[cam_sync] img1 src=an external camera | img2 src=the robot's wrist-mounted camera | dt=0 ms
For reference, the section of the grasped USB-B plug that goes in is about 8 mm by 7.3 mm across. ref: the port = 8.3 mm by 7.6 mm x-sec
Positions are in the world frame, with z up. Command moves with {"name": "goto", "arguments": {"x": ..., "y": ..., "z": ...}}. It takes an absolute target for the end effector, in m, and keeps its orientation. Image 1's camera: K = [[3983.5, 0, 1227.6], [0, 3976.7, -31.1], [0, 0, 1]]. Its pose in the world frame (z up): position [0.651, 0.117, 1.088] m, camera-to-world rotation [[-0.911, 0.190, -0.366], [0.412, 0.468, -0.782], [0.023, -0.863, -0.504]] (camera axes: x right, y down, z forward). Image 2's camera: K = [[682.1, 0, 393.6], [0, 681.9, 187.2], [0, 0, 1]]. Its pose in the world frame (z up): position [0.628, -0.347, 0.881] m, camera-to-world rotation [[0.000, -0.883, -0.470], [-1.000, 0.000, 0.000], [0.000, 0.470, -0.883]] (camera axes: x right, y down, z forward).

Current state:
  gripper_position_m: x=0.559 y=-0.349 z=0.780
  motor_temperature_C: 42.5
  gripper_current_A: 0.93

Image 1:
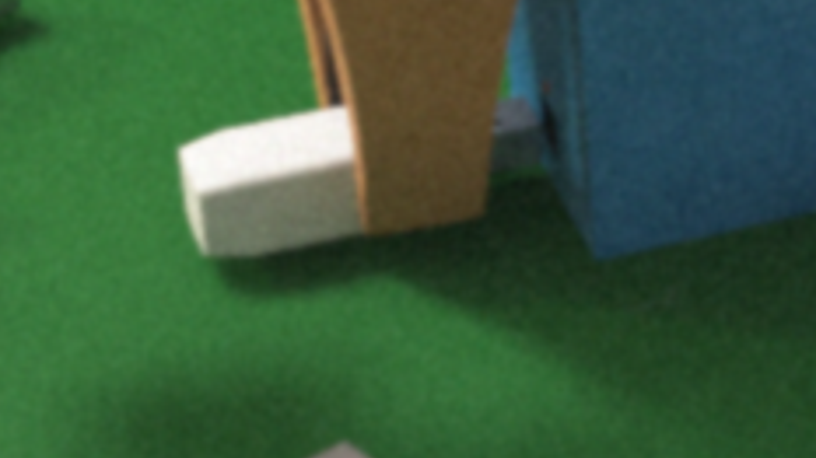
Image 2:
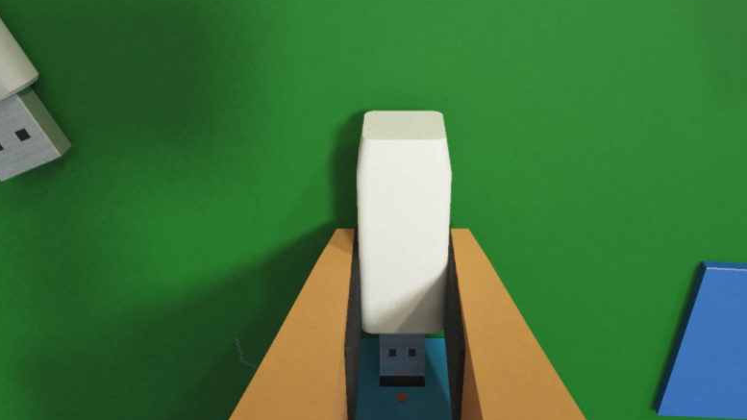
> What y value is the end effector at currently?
-0.349
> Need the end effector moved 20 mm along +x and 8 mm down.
{"name": "goto", "arguments": {"x": 0.579, "y": -0.349, "z": 0.772}}
